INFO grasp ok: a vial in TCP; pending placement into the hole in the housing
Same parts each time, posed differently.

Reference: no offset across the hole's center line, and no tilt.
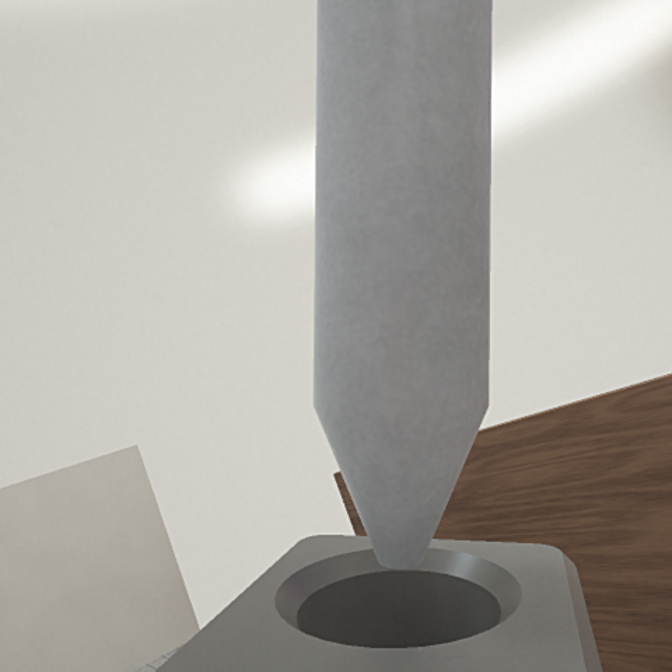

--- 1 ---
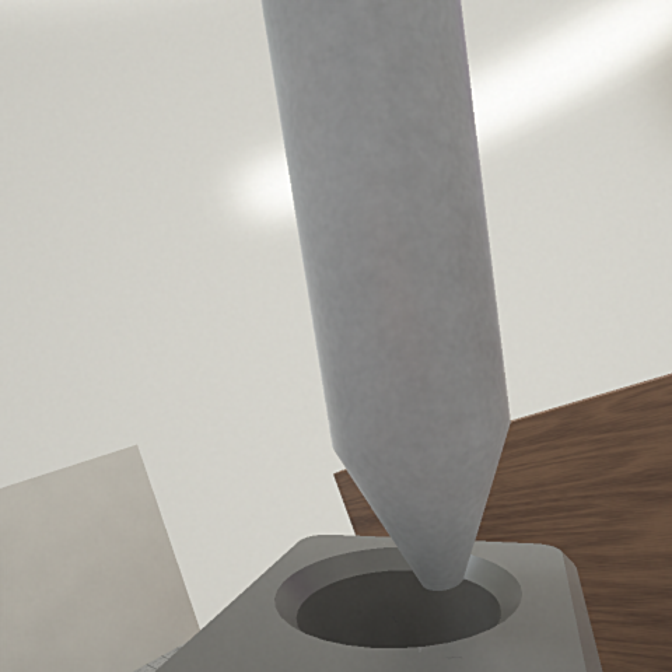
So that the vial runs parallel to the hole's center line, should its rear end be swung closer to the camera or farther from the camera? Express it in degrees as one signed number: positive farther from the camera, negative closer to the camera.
8
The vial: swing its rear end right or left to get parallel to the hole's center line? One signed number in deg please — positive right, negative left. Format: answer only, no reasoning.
8
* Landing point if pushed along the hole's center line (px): (442, 584)
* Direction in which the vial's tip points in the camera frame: [0.13, 0.98, 0.13]
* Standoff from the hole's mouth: 1 mm

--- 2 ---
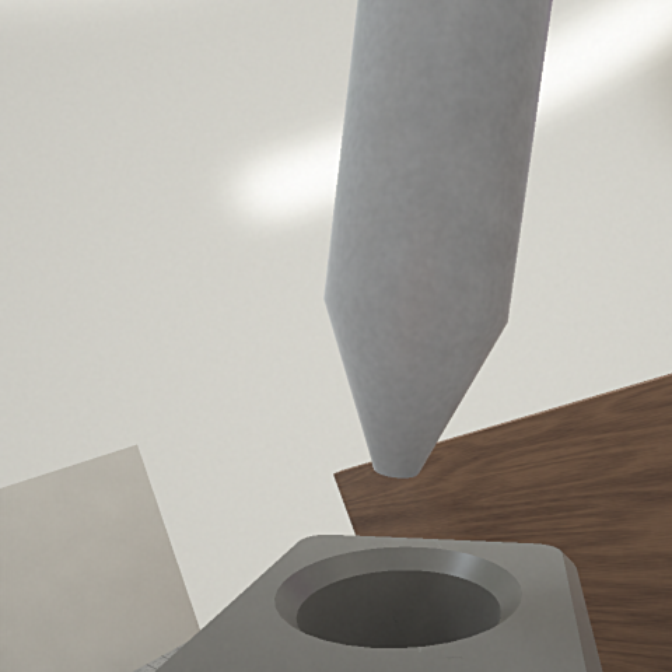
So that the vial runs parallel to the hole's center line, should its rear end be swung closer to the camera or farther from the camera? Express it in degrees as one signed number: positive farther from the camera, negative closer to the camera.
6
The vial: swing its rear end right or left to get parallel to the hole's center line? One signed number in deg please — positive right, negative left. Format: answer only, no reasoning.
-7
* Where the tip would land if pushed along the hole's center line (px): (395, 595)
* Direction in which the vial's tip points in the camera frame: [-0.13, 0.99, 0.08]
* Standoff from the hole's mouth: 12 mm

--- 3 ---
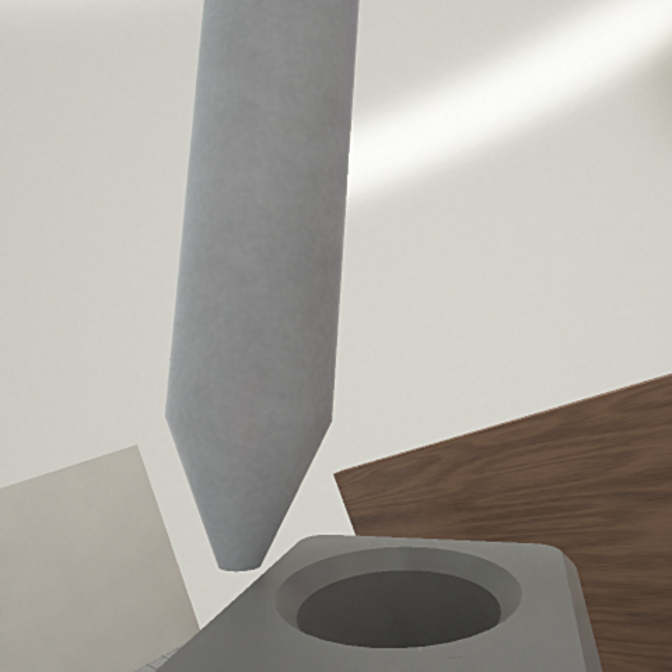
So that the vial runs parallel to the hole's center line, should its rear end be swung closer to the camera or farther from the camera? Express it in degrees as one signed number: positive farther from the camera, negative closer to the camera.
-5
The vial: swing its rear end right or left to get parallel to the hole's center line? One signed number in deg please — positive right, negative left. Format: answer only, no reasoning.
-3
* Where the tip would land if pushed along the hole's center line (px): (239, 569)
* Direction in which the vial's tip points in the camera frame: [-0.04, 0.99, -0.11]
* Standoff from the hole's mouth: 0 mm

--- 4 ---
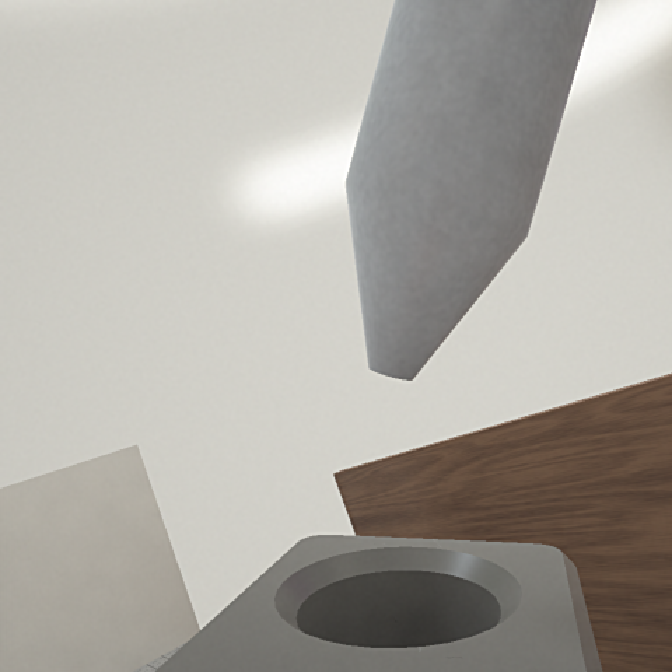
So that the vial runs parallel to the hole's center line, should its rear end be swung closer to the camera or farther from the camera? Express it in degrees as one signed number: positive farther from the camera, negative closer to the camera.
6
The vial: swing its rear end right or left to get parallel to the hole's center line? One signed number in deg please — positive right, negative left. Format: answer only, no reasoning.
-15
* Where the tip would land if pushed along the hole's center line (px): (388, 602)
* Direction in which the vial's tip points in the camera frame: [-0.28, 0.96, 0.06]
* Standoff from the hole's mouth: 21 mm

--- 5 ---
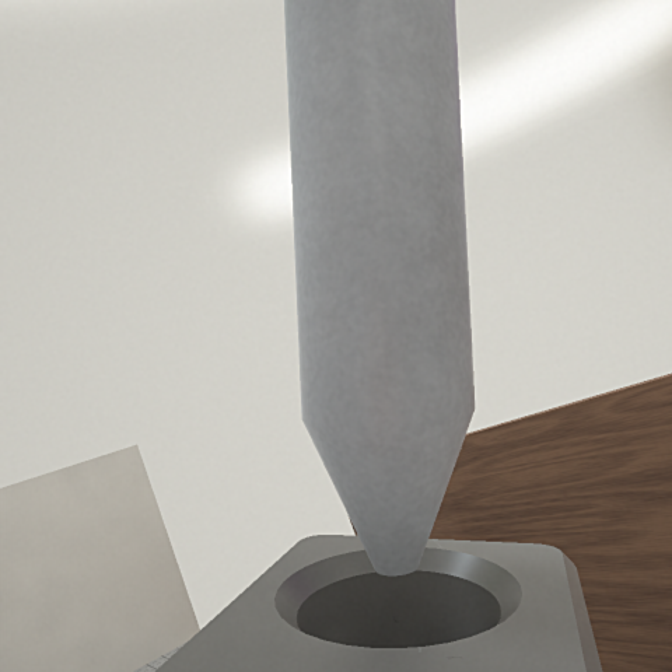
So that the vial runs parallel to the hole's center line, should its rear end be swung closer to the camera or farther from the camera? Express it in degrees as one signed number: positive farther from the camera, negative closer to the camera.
-1
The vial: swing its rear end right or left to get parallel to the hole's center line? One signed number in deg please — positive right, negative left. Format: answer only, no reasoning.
3
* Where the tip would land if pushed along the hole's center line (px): (396, 584)
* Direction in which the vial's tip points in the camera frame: [0.05, 1.00, -0.02]
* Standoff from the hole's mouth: 2 mm

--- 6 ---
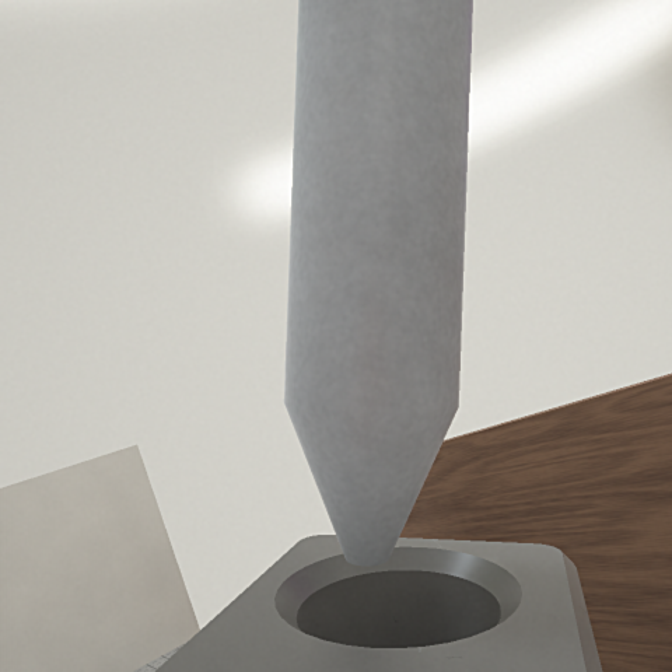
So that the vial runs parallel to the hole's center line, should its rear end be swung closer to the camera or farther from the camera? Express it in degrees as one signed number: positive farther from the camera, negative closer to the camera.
0
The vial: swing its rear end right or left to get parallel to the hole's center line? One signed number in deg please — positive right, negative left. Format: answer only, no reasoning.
-2
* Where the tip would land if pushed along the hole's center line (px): (367, 584)
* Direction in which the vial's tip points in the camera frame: [-0.04, 1.00, 0.00]
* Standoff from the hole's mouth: 3 mm

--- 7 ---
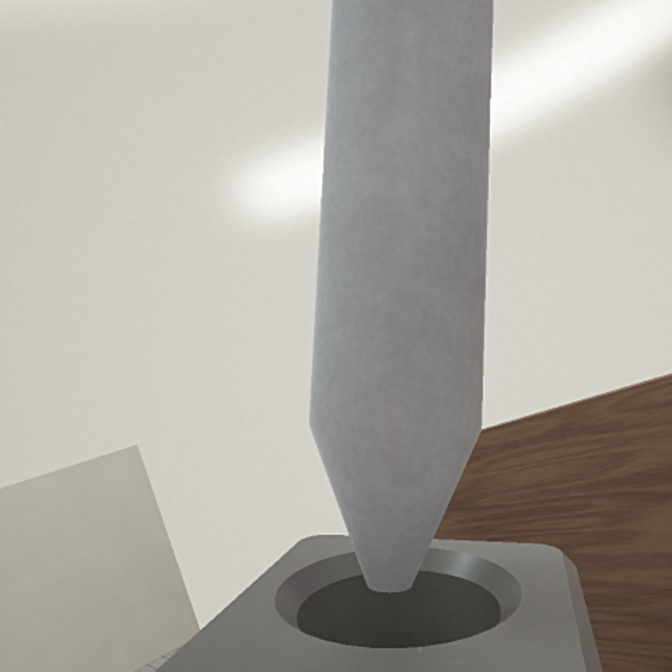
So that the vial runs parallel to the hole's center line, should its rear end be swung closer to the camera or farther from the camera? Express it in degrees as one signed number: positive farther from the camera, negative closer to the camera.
-5
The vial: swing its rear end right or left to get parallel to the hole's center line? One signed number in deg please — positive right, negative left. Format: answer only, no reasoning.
-2
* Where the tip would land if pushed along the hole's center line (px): (389, 589)
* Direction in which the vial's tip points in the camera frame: [-0.03, 0.99, -0.10]
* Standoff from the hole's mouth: 0 mm
